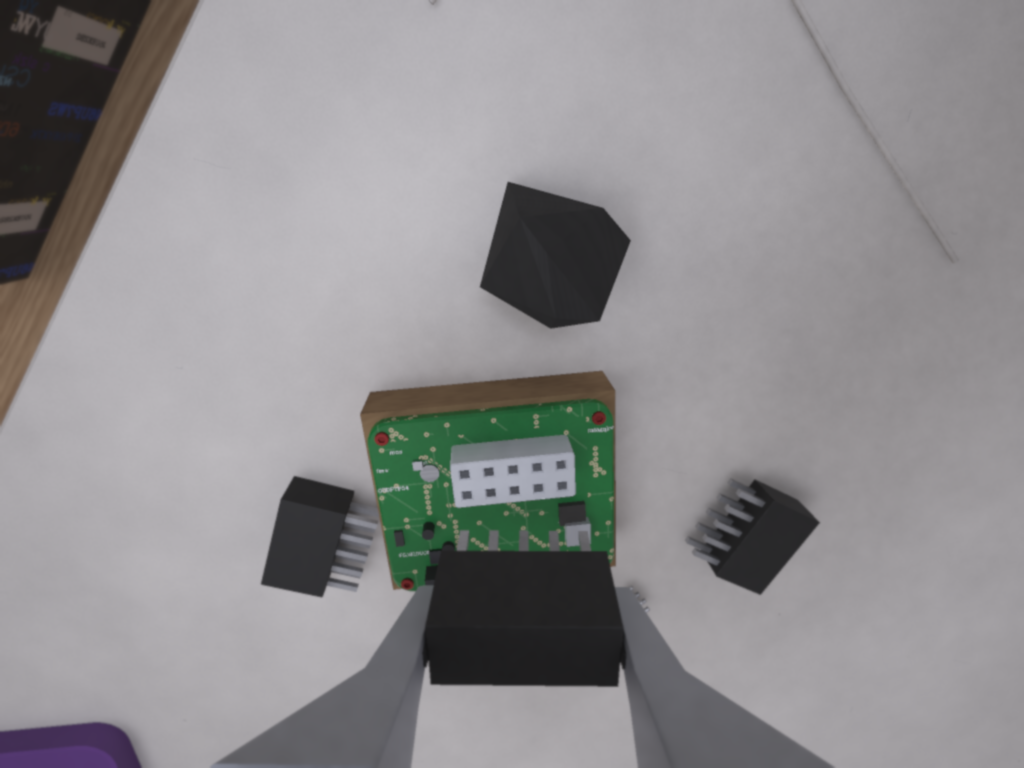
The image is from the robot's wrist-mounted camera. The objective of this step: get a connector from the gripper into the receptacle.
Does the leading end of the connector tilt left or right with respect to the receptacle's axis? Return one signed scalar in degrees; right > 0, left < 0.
+5.1
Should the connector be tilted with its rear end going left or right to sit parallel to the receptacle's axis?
right
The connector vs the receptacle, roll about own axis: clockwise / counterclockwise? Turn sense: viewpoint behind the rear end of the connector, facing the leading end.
clockwise
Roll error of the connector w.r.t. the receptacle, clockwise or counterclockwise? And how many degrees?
3.5 degrees clockwise
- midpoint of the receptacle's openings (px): (514, 480)
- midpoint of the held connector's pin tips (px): (523, 546)
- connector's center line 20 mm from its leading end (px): (523, 599)
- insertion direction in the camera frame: [-0.07, -0.36, 0.93]
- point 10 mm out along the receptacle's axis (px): (516, 497)
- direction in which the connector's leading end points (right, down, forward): [0.02, -0.37, 0.93]
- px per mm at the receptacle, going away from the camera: 2.6
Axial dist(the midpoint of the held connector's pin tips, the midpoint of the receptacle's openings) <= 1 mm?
no
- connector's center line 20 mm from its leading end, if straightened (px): (531, 599)
